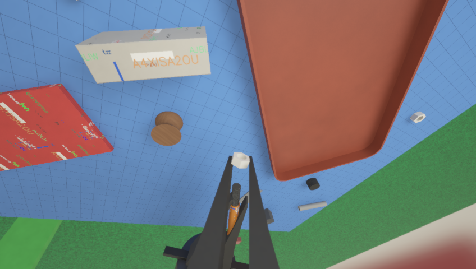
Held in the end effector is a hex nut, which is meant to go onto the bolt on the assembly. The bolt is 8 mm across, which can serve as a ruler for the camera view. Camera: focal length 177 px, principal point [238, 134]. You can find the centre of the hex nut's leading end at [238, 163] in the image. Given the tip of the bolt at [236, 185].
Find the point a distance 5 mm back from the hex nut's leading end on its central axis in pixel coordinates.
[240, 158]

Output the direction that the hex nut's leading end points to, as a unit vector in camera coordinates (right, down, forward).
[-0.32, 0.88, 0.34]

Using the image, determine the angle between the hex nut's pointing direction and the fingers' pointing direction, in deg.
103.4°

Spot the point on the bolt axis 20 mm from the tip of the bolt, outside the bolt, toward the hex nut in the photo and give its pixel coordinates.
[238, 168]

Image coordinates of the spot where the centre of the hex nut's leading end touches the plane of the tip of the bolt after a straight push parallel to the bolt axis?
[236, 189]

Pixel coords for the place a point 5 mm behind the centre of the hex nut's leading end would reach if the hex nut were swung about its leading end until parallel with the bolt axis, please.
[239, 158]

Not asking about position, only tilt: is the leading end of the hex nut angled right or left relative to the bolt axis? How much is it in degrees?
Left, 13.6°

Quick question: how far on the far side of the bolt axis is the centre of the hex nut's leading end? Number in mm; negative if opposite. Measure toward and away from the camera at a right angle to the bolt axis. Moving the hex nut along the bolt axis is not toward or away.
-3.8

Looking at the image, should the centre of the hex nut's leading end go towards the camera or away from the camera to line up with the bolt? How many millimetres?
Away, 3.8 mm
